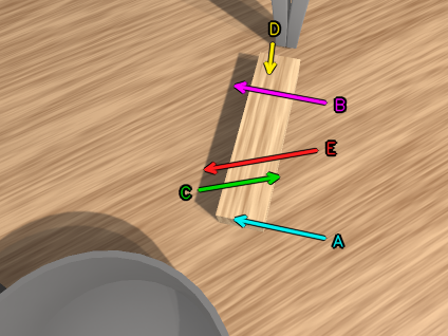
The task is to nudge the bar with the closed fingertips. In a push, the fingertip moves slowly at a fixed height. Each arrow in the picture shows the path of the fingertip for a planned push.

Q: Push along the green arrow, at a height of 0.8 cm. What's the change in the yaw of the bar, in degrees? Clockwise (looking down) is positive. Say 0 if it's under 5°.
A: -34
